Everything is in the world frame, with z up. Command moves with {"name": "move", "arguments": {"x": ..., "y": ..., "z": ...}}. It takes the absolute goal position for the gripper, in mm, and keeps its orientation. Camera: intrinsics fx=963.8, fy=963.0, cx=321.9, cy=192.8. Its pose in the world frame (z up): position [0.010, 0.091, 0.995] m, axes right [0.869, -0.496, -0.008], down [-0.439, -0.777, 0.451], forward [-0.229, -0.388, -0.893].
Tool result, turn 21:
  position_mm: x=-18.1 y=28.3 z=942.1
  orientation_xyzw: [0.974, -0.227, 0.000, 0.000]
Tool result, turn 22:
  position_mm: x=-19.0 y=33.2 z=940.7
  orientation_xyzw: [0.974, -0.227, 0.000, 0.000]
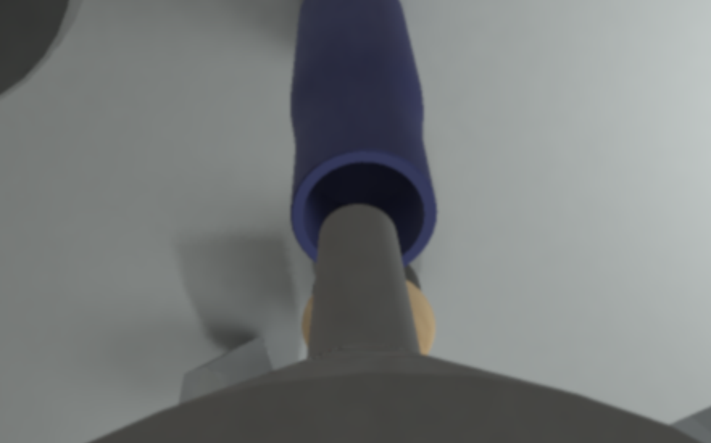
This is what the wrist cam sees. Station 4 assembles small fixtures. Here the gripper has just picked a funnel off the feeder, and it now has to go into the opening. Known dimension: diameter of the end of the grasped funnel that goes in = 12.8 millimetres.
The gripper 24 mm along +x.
{"name": "move", "arguments": {"x": 5.0, "y": 33.2, "z": 940.7}}
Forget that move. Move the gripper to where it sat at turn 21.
{"name": "move", "arguments": {"x": -18.1, "y": 28.3, "z": 942.1}}
